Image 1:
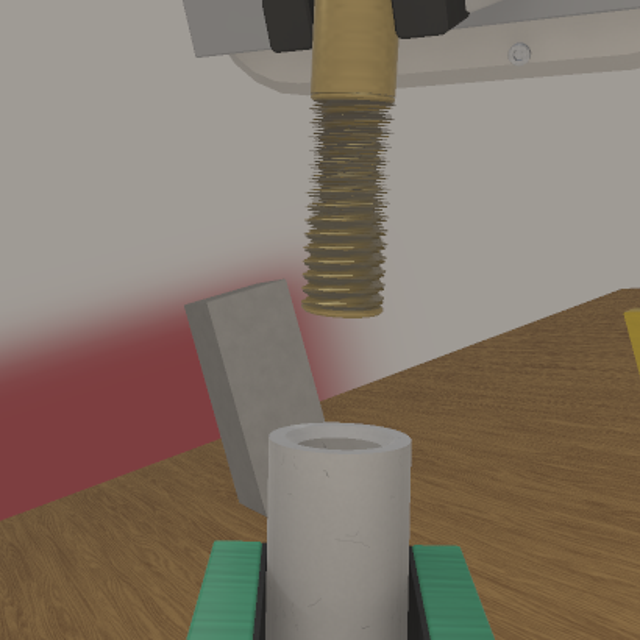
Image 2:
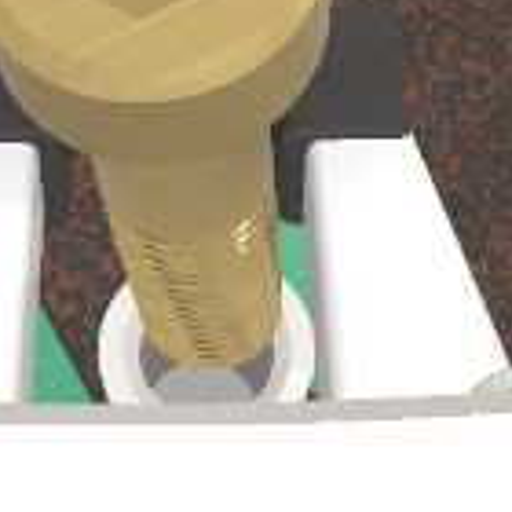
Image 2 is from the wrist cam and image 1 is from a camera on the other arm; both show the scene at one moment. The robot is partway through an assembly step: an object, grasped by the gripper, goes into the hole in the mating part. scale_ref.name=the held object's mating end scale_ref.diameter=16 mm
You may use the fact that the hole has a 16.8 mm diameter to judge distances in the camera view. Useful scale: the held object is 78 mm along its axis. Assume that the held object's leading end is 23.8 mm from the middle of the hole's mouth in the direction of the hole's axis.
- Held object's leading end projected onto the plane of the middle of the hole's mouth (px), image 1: (339, 437)
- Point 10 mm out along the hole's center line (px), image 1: (341, 384)

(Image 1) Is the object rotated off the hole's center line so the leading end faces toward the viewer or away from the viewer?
Away

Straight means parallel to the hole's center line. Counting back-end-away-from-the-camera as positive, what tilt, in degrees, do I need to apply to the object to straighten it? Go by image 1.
6 degrees
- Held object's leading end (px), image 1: (342, 310)
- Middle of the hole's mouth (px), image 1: (339, 436)
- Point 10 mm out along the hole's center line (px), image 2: (208, 332)
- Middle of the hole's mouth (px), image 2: (206, 350)
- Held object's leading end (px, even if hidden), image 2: (210, 305)
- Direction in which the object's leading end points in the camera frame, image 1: [-0.04, 0.99, 0.13]

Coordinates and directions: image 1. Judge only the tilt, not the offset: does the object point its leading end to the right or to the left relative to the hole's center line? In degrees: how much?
Left, 2°
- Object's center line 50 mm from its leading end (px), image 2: (176, 108)
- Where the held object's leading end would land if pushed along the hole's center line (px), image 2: (207, 350)
